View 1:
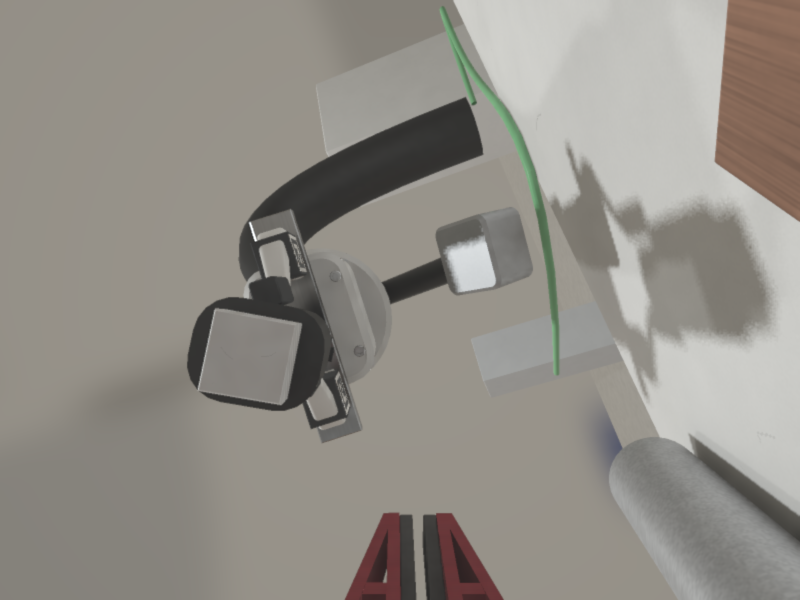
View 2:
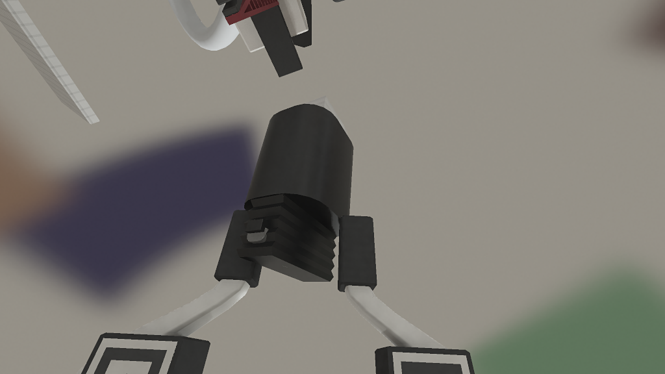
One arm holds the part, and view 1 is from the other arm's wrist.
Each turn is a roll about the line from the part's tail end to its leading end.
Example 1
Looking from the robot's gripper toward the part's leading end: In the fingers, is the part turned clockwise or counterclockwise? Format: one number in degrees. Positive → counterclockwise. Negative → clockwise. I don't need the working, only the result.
+29
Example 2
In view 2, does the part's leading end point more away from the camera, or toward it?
away
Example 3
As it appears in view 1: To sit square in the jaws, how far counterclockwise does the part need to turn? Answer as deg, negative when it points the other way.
+29
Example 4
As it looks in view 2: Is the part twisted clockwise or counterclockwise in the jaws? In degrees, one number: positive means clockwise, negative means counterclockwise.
-29
